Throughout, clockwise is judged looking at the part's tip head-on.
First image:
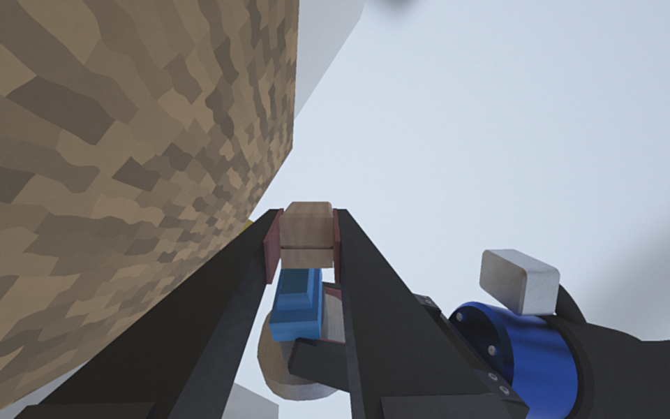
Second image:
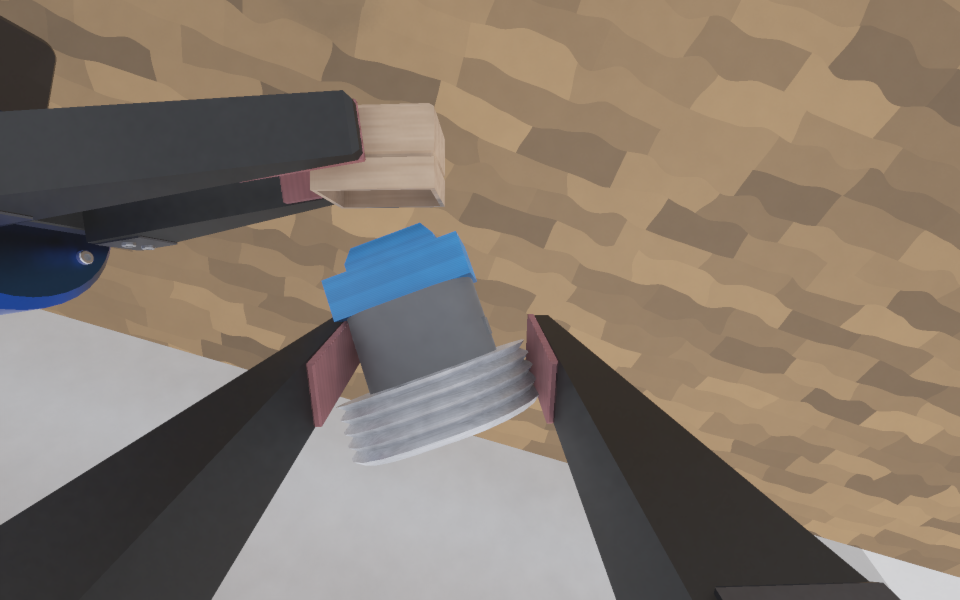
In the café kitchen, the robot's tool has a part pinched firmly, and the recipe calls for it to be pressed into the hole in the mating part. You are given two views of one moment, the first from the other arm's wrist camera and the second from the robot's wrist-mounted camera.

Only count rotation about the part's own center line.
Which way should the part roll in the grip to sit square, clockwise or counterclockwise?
counterclockwise
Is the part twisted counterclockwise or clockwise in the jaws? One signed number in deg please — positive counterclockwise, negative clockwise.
-7
